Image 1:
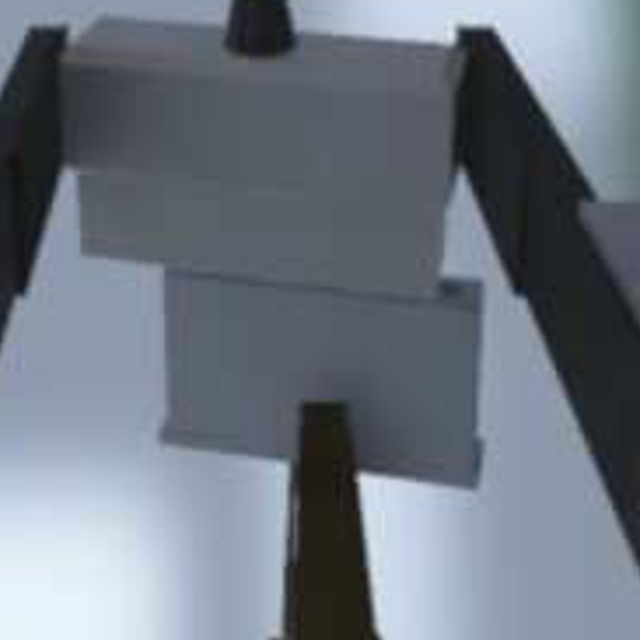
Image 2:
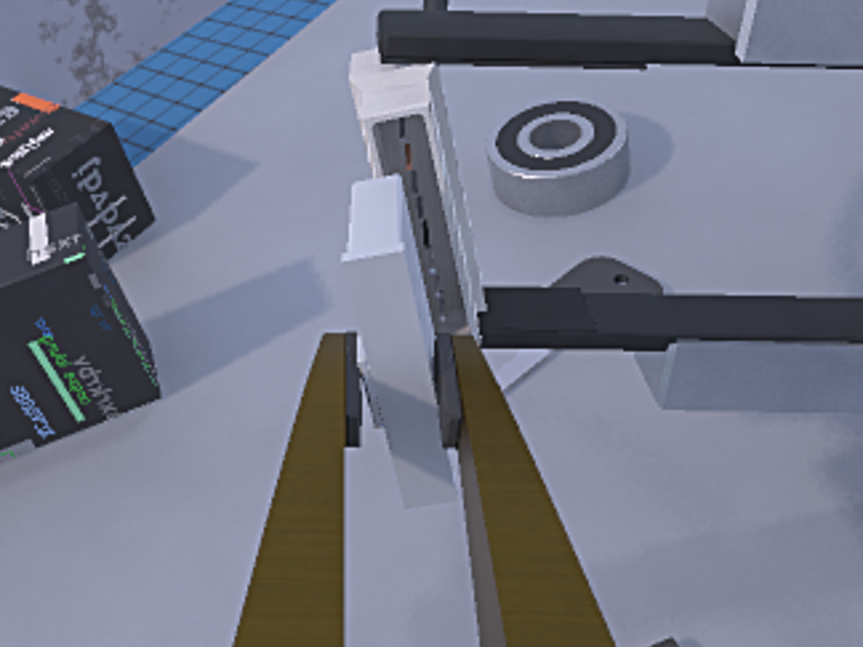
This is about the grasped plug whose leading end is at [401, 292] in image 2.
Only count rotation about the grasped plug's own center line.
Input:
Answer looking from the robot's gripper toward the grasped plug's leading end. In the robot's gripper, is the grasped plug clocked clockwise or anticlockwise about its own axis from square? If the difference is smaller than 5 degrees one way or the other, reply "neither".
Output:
anticlockwise
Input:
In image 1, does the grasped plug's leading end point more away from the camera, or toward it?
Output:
toward
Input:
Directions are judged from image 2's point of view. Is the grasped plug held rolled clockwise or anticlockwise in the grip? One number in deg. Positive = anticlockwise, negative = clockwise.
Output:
14
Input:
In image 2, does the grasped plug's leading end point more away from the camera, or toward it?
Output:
away
